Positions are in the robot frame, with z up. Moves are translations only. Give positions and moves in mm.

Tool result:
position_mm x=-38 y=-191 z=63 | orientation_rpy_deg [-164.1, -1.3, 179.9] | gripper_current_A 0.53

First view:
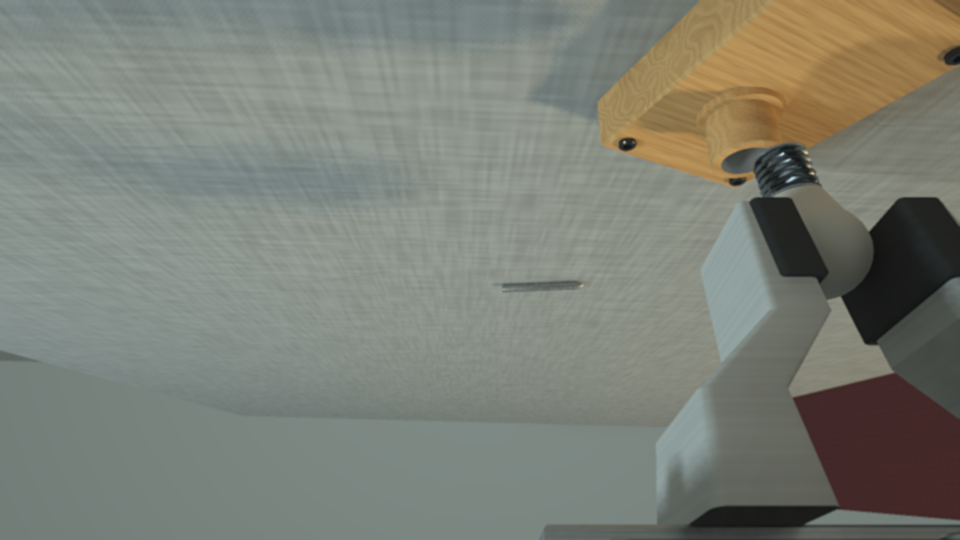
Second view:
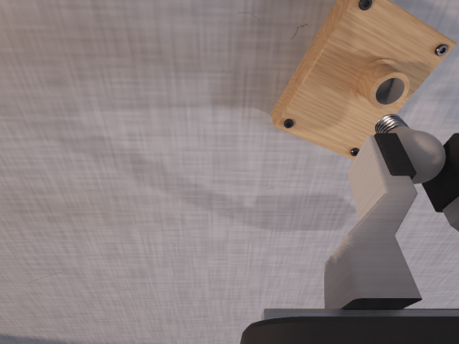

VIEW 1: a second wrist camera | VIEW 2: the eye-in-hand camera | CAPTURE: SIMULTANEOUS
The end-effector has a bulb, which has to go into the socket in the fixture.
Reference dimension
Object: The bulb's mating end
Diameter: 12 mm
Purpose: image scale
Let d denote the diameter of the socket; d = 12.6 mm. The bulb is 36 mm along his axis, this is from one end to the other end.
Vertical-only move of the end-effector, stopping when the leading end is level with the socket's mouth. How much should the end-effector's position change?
x=0 y=0 z=-7

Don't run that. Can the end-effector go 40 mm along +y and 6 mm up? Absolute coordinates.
x=-38 y=-151 z=69
